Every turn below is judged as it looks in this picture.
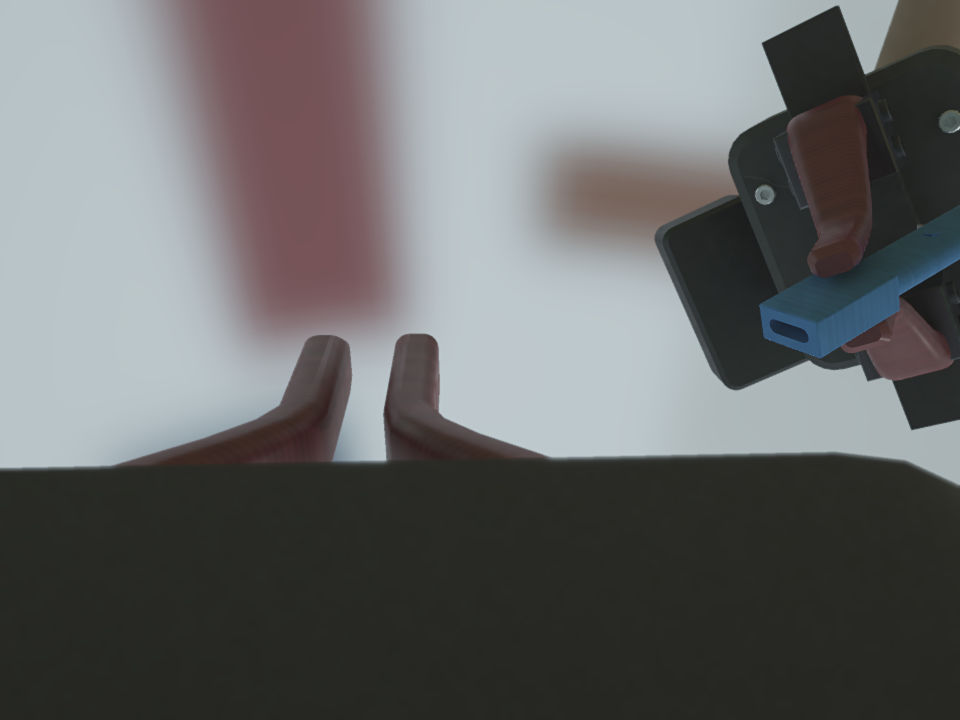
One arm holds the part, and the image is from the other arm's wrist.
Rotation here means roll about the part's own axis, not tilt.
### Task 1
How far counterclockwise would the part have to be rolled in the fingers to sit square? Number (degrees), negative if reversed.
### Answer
20.1
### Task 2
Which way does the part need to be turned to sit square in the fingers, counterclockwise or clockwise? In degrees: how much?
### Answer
20.1° counterclockwise
